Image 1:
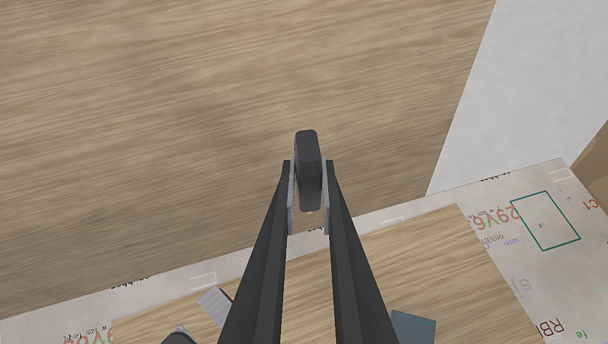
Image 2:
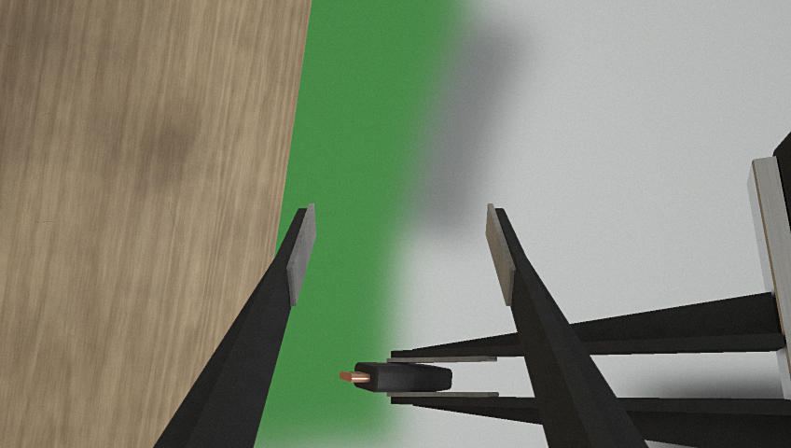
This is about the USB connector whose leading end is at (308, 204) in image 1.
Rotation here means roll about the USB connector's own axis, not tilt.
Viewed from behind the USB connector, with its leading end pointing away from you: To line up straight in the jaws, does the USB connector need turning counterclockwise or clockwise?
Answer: clockwise

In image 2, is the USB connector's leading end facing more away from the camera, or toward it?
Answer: toward

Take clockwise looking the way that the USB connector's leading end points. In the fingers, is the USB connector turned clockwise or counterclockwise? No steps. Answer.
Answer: counterclockwise

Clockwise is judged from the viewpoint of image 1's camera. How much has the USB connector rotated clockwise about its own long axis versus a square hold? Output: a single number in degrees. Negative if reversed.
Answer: -8
